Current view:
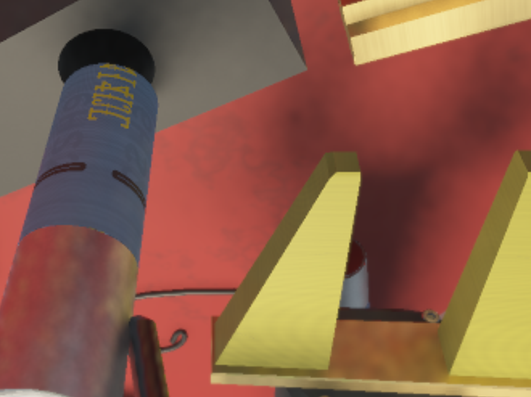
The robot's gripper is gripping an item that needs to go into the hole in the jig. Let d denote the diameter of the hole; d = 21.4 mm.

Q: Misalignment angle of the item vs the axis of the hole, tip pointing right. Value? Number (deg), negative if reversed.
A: 4

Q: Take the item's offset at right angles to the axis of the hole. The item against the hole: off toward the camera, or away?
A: away

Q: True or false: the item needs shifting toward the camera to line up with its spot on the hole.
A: True
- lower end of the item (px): (109, 101)
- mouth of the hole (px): (106, 69)
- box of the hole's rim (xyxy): [57, 28, 154, 105]
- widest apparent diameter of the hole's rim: 97 px
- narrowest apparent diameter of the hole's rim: 77 px
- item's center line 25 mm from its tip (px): (92, 187)
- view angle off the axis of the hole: 38°
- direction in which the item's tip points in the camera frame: [0.13, -0.68, 0.72]
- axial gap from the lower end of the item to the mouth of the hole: 7 mm
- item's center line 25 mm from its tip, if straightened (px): (100, 188)
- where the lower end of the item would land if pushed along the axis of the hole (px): (111, 80)
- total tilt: 4°
